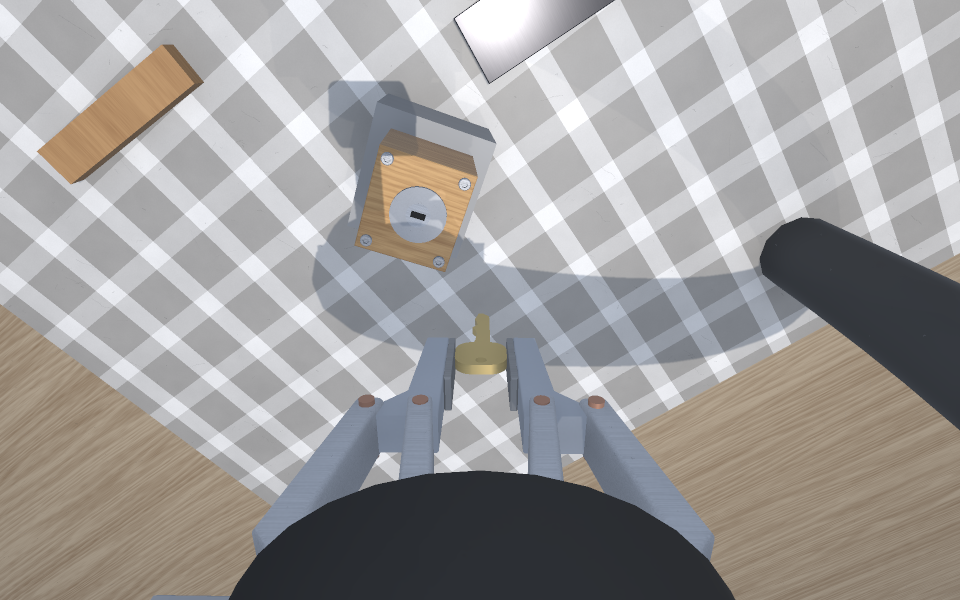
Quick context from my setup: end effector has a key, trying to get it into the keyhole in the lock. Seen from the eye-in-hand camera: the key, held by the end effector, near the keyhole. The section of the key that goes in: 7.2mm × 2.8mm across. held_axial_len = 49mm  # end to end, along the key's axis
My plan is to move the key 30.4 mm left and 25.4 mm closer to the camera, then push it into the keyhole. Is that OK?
No. Swing the key's tail end 3.7° right and 6.4° farther from the camera, pivoting on its tip. Roll it 19.2° clockwise, as seen from its tail end. Then make that move, and push it straight in.
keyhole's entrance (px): (418, 215)
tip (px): (480, 316)
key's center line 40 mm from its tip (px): (480, 357)
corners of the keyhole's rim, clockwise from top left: (411, 210), (426, 214), (424, 221), (409, 216)
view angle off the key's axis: 22.0°
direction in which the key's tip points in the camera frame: [0.02, -0.35, 0.94]
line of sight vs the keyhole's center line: 17.2°
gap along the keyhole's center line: 66.5 mm
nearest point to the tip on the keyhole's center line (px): (409, 262)
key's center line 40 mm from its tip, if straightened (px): (487, 368)
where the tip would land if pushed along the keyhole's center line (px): (473, 260)
